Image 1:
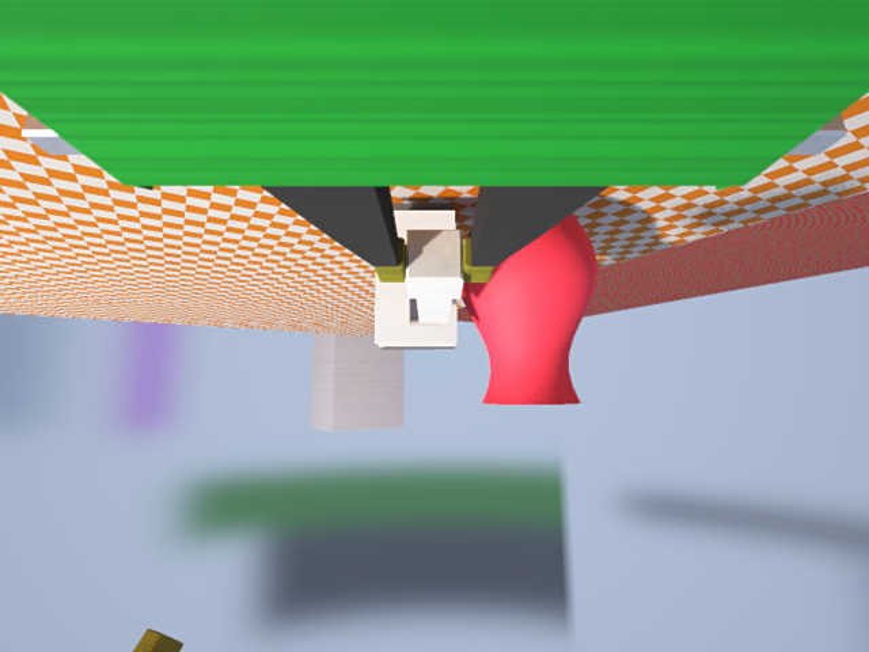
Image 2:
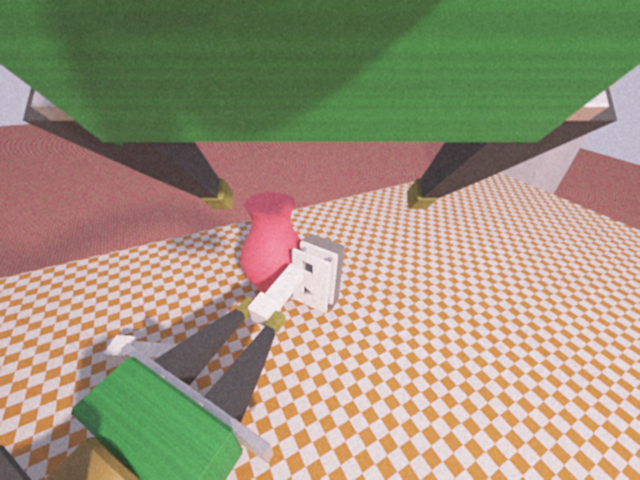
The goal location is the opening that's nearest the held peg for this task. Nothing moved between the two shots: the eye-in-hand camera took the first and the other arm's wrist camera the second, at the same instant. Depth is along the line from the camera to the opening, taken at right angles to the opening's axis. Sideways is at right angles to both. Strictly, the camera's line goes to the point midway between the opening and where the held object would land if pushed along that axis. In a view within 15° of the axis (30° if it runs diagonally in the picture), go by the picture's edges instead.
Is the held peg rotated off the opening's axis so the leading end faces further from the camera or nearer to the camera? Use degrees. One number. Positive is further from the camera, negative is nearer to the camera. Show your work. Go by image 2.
If it were straight, the held peg would be seen about 52° from end-on
It's seen about 58° from end-on
Its back end leans 58 - 52 = 6° further from the camera, so its leading end points nearer to the camera
Final answer: -6
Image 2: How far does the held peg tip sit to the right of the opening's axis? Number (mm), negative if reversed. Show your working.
Leading end at (297, 270), opening at (306, 268)
Gap along the axis ≈ 8.7 mm
Pushed straight in, it lands at (302, 265)
Its miss has a component of 4.8 px to the left
Scale that way ≈ 1.0 px/mm
Offset = 4.8 / 1.0 = 4.8 mm
Final answer: -4.8
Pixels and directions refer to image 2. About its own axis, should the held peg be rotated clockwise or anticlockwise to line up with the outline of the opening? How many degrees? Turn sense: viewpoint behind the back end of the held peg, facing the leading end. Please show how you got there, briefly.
Across its leading end, its midline runs from (291, 268) to (303, 273)
Matched to the opening, that would run from (291, 268) to (303, 273)
So it's rolled about 0°
Final answer: 0°
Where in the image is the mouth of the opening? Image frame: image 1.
(423, 311)
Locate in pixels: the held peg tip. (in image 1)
(434, 309)
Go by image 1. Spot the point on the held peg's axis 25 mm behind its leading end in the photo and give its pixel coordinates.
(434, 291)
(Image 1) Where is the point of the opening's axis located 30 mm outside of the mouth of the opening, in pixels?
(422, 298)
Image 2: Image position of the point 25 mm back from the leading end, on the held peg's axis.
(282, 288)
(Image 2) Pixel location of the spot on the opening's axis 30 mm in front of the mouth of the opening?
(289, 286)
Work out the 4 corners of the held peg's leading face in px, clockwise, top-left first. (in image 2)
(291, 263), (303, 268), (303, 278), (292, 272)
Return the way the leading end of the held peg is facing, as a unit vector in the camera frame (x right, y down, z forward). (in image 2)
[0.49, -0.60, 0.63]
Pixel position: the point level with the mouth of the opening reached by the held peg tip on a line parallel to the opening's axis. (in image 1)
(434, 312)
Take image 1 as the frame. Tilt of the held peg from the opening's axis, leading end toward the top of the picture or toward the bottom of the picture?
Down
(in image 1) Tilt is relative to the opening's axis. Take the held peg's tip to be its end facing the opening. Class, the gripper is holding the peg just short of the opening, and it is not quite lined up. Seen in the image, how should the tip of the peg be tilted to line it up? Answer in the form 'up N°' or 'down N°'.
up 7°
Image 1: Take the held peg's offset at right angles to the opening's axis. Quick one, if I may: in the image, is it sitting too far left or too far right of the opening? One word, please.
right
